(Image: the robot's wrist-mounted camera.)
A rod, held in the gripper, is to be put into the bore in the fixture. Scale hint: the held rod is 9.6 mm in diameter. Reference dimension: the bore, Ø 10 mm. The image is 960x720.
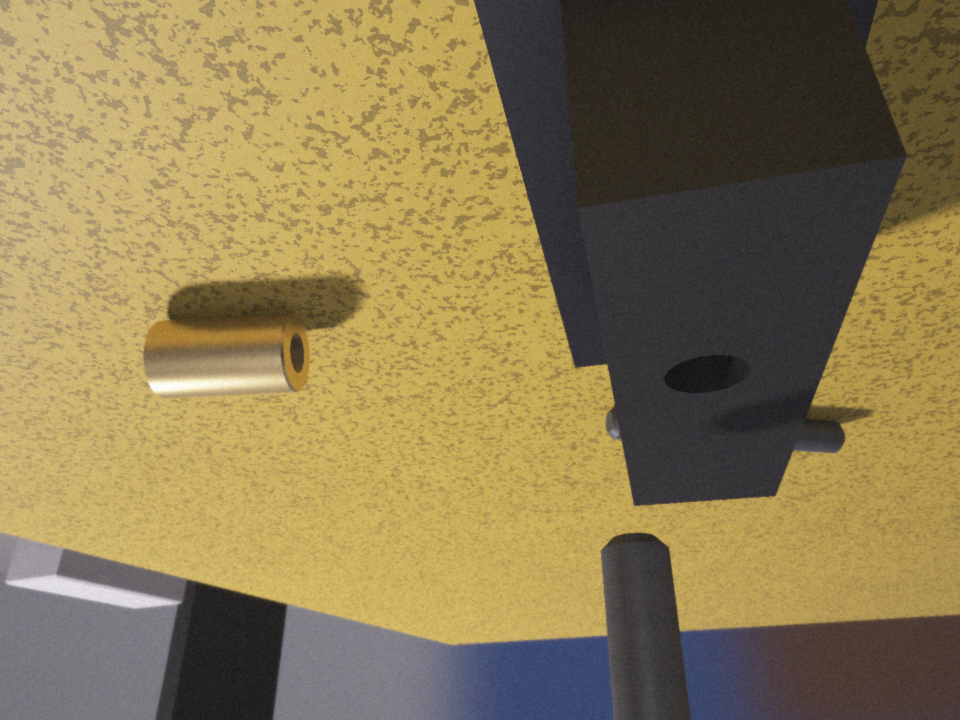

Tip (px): (633,538)
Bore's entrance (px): (706,375)
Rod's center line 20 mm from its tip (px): (649,692)
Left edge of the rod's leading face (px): (611,539)
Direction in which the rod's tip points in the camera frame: [0.00, -0.88, 0.48]
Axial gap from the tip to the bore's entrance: 0.013 m
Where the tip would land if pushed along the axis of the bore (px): (624,450)
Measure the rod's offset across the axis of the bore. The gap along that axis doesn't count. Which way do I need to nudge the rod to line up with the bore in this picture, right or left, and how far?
Right, 12 mm
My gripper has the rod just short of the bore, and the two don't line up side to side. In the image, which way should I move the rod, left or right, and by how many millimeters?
Right, 12 mm
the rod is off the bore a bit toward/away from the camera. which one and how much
away, 23 mm
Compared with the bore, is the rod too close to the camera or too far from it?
Too far
